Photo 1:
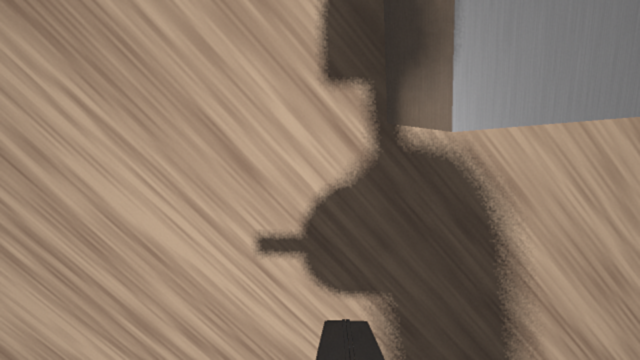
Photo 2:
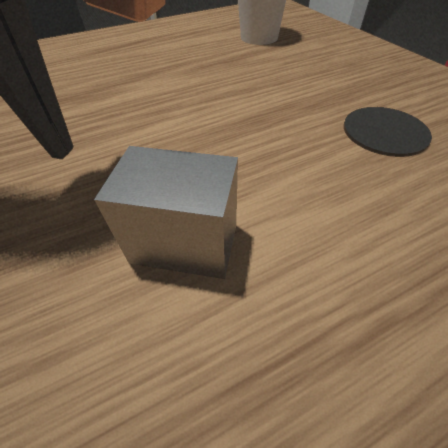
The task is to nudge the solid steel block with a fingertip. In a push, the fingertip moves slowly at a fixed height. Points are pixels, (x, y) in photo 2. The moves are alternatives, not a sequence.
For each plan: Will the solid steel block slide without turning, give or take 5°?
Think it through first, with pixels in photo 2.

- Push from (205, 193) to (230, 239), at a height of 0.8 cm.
Center of mass: (178, 214)
Looking along the push, its line passes 3.1 cm left of the center of mass.
Pushing on the left turns it clockwise.
Answer: No.

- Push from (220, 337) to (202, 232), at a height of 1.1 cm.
Center of mass: (178, 214)
Looking along the push, its line passes 1.4 cm right of the center of mass.
Pushing on the right turns it counterclockwise.
Answer: No.

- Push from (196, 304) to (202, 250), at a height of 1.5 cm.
Center of mass: (178, 214)
Looking along the push, its line passes 1.6 cm right of the center of mass.
Pushing on the right turns it counterclockwise.
Answer: No.

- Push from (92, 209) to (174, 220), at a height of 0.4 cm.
Center of mass: (178, 214)
Looking along the push, its line passes 1.7 cm left of the center of mass.
Pushing on the left turns it clockwise.
Answer: No.

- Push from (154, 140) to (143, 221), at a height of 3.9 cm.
Center of mass: (178, 214)
Looking along the push, its line passes 2.2 cm right of the center of mass.
Pushing on the right turns it counterclockwise.
Answer: No.
